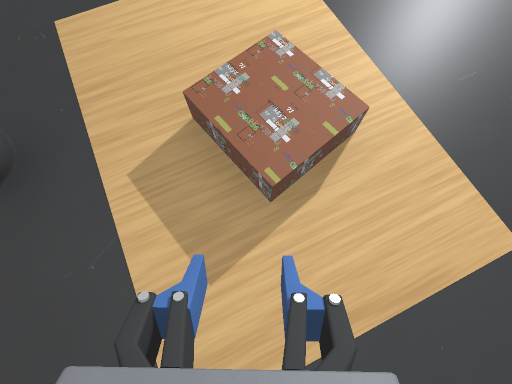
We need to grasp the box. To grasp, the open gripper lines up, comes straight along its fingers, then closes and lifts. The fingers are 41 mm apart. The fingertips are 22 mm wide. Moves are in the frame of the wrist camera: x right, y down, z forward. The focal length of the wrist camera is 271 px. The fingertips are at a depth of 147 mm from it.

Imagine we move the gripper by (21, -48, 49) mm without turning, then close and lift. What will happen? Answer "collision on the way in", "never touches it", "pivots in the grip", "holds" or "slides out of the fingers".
slides out of the fingers

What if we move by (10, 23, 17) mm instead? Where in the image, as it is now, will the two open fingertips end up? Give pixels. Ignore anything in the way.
(227, 299) and (294, 300)
